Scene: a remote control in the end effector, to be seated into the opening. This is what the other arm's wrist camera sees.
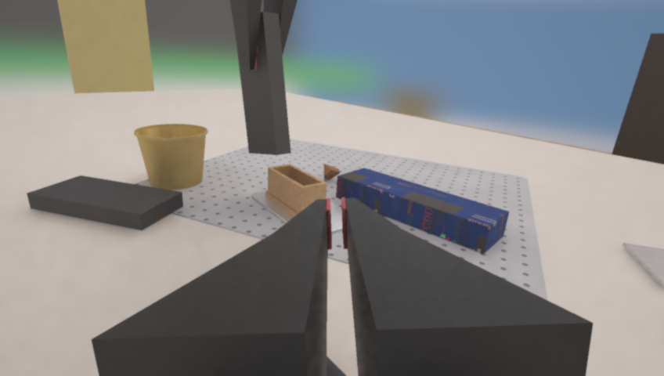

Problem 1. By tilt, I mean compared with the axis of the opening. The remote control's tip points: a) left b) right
b
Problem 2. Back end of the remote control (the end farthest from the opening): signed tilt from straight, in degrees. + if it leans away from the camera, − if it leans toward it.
10°
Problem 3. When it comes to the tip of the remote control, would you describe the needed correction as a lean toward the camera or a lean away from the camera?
Away
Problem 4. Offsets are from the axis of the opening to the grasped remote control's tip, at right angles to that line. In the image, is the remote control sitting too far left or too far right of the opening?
Left
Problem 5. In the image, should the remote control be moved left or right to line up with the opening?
Right
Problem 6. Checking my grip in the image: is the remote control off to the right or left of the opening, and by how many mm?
Left, 20.6 mm
